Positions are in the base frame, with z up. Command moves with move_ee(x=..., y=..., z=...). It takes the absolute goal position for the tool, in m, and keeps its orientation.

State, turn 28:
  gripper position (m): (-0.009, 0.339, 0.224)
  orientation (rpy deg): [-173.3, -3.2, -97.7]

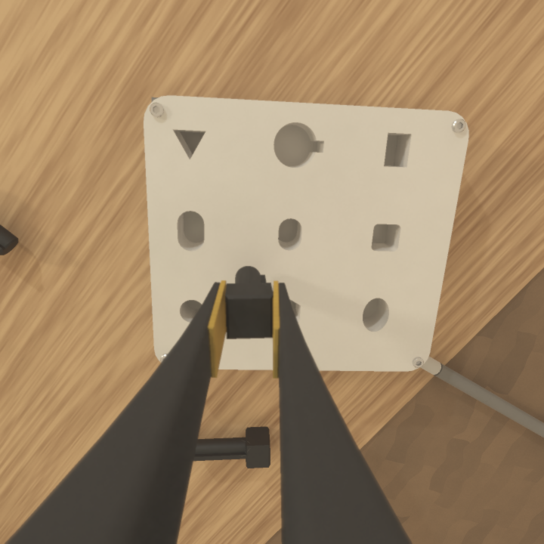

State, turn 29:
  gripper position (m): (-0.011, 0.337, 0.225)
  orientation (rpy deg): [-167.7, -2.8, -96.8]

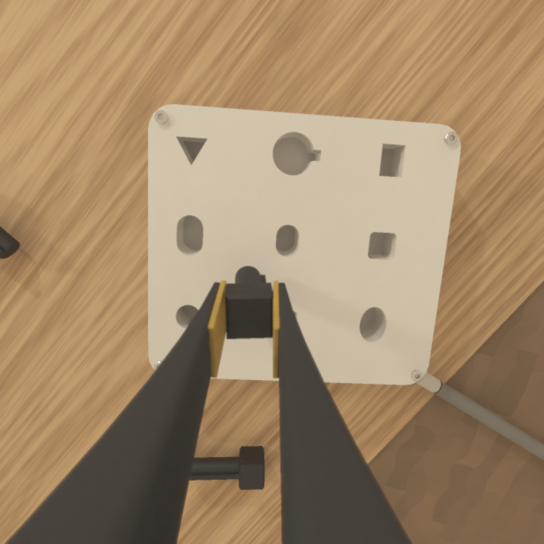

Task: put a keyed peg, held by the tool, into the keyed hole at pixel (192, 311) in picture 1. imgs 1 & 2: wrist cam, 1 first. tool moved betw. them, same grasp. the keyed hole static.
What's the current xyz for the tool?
(-0.011, 0.337, 0.225)
